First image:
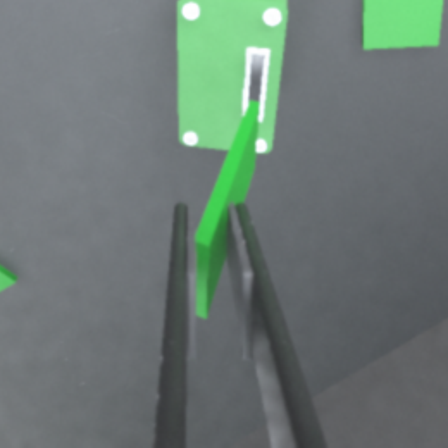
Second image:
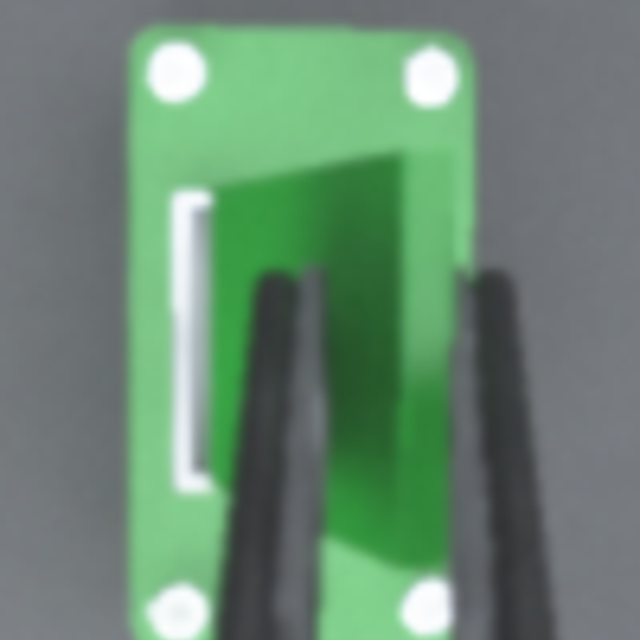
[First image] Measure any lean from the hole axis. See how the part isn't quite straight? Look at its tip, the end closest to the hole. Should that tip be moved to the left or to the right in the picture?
Left

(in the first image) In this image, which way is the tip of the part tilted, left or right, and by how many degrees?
Right, 11 degrees

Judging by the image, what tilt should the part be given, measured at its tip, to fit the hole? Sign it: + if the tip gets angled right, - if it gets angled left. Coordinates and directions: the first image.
-11°
